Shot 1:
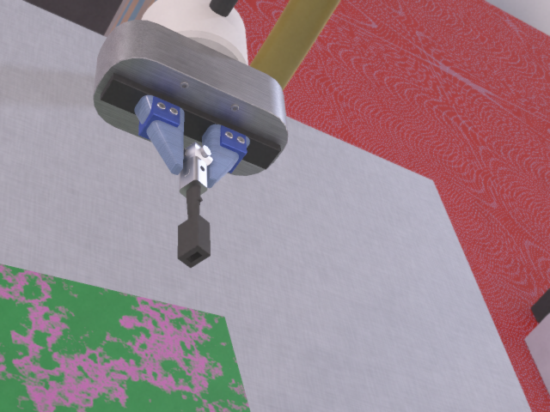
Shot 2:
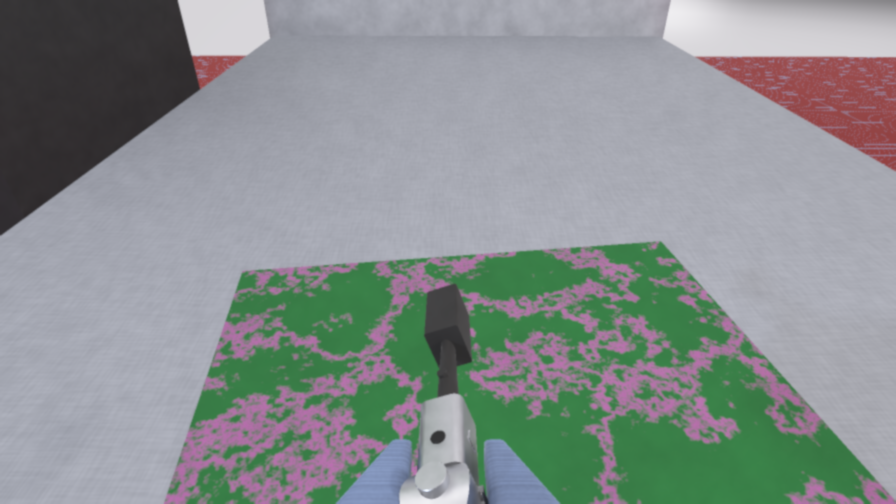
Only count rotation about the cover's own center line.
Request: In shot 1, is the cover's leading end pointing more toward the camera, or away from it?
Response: toward
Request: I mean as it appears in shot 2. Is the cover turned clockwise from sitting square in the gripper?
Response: no
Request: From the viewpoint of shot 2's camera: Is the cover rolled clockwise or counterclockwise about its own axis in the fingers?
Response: counterclockwise
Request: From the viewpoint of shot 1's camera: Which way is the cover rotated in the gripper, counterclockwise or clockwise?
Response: clockwise
